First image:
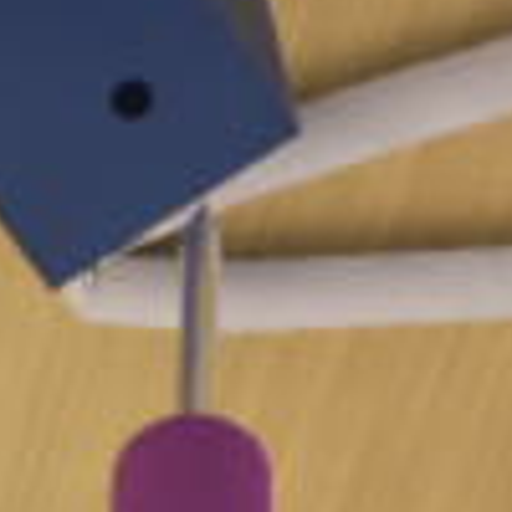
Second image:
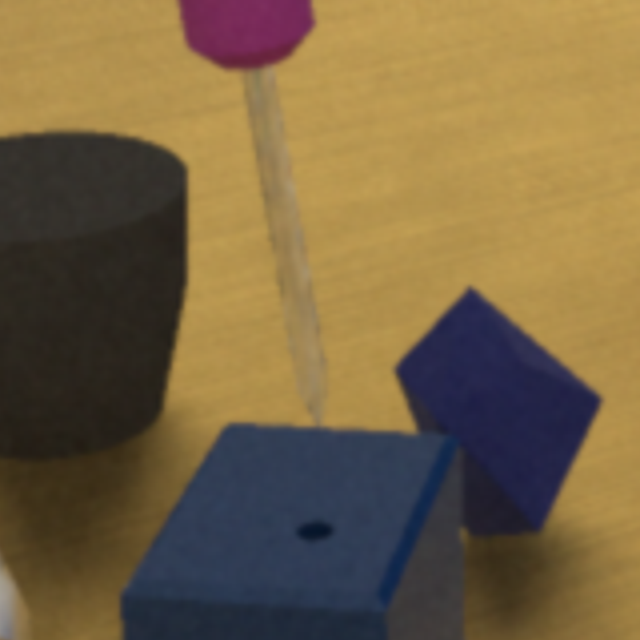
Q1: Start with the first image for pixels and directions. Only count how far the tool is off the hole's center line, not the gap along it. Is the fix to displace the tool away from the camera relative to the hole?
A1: No
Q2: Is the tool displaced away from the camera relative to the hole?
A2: Yes
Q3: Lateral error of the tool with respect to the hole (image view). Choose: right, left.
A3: Right
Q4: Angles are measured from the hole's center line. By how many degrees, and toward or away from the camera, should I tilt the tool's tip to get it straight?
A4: 3 degrees, away from the camera.
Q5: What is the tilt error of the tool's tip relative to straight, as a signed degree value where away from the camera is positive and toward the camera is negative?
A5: -3°
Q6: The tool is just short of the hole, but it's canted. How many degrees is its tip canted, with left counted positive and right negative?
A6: -6°
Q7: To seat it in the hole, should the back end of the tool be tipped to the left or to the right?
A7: right
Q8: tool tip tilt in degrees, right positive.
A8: 6
